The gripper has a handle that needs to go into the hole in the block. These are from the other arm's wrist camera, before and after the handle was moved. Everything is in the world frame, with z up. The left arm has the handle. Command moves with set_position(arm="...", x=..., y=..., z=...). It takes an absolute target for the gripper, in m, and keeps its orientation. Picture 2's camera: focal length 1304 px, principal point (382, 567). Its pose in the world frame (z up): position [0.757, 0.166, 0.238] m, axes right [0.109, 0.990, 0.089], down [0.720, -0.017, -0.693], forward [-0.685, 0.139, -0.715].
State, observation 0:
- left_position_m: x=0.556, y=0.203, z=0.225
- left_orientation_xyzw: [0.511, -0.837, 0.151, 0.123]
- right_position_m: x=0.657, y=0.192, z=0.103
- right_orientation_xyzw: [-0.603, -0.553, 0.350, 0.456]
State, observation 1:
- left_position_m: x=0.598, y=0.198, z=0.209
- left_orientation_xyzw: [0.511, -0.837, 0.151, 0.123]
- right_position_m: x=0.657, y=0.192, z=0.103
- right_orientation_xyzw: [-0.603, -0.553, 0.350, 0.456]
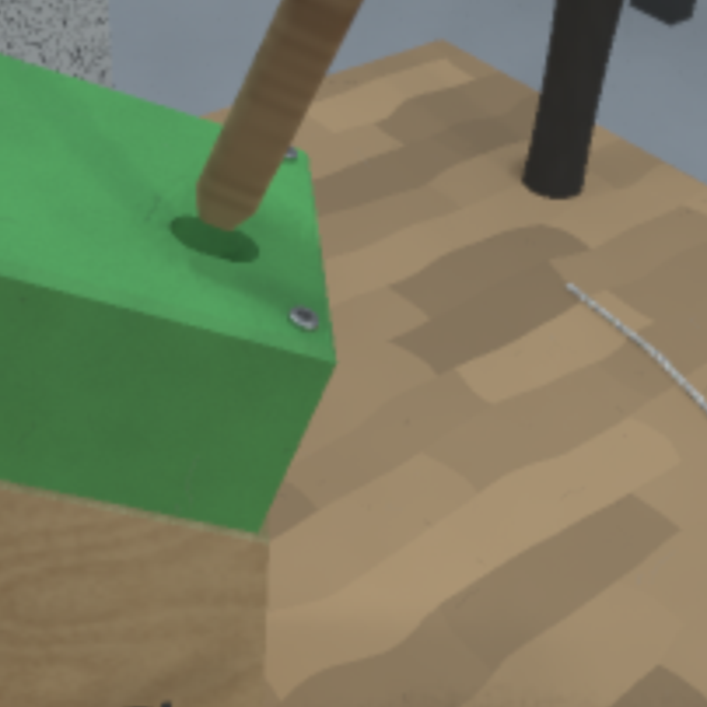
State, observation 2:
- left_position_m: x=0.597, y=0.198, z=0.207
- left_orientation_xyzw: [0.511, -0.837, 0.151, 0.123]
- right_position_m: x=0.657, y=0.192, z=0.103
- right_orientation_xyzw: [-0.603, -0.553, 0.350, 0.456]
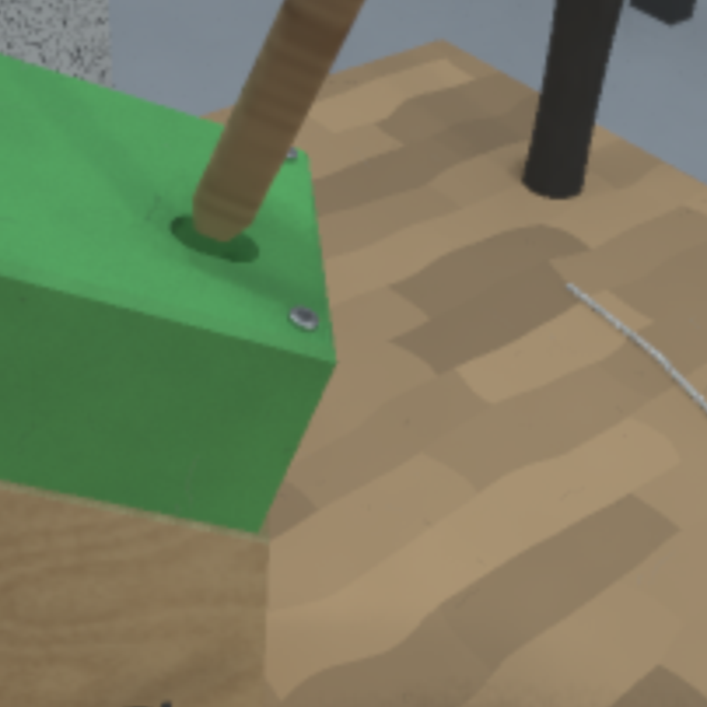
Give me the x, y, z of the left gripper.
x=0.597, y=0.198, z=0.207

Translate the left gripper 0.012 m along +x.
set_position(arm="left", x=0.609, y=0.198, z=0.207)

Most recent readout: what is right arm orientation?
[-0.603, -0.553, 0.350, 0.456]
